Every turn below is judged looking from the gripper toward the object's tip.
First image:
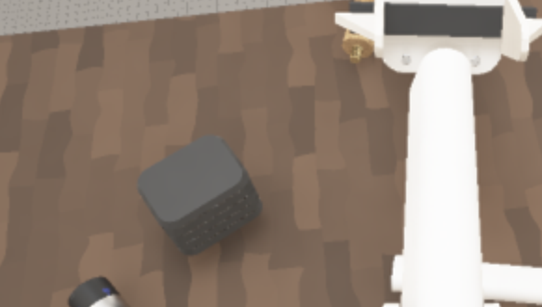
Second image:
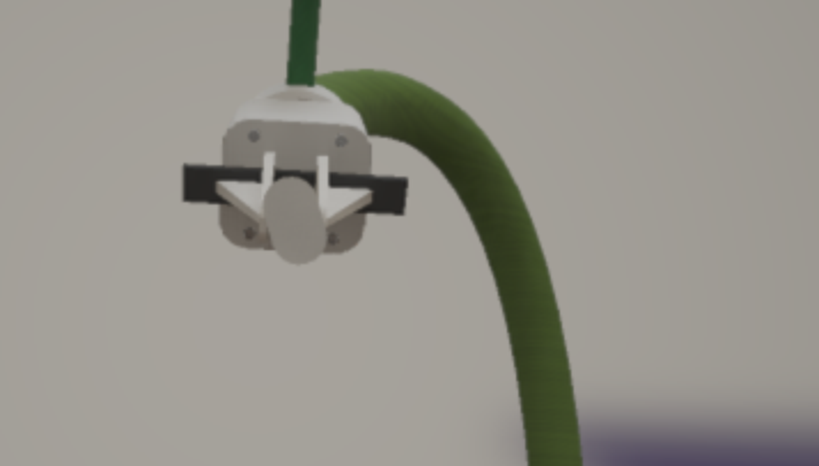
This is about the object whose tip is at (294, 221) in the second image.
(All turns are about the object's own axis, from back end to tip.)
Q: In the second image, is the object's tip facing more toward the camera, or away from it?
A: toward
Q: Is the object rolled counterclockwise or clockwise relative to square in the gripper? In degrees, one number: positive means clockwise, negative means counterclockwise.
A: 19
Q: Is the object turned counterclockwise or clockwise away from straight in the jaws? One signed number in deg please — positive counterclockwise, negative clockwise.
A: -19
